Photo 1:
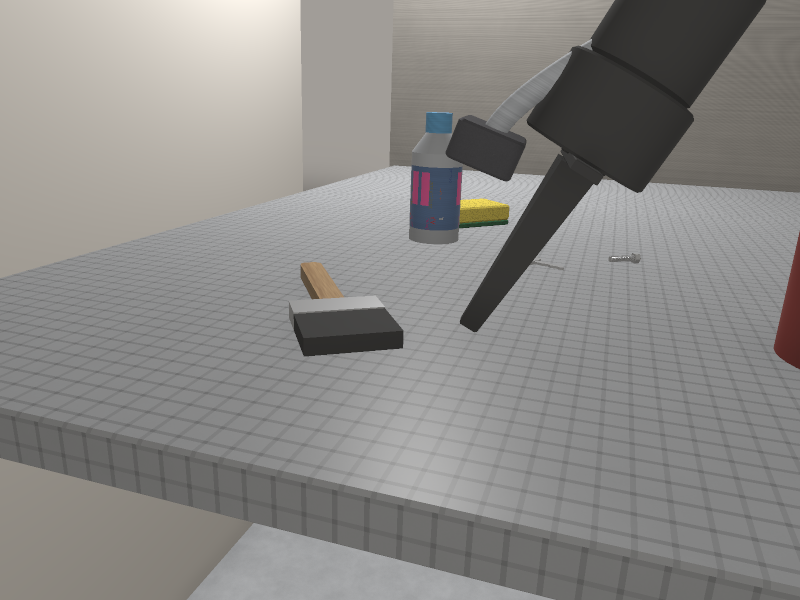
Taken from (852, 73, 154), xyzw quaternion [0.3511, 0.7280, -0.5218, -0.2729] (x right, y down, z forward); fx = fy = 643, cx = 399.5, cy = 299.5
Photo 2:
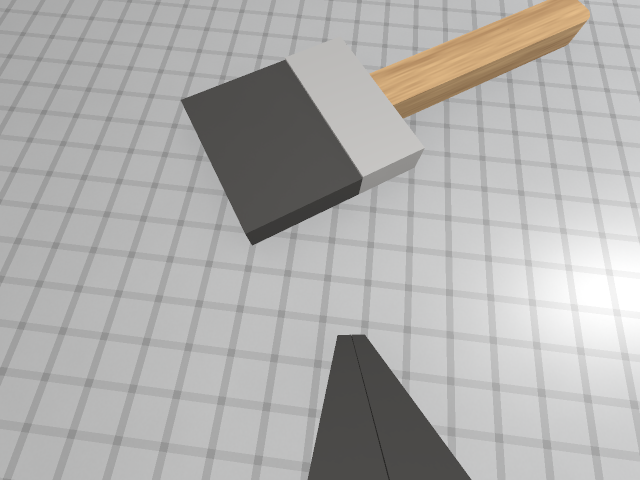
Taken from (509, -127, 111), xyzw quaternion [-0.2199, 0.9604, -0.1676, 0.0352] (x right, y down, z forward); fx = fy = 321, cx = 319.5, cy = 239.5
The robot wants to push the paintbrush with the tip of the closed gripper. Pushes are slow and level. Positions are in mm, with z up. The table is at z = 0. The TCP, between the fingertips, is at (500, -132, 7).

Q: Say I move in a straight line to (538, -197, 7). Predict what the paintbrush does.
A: It slides, and turns clockwise by about 10° (seen from above).
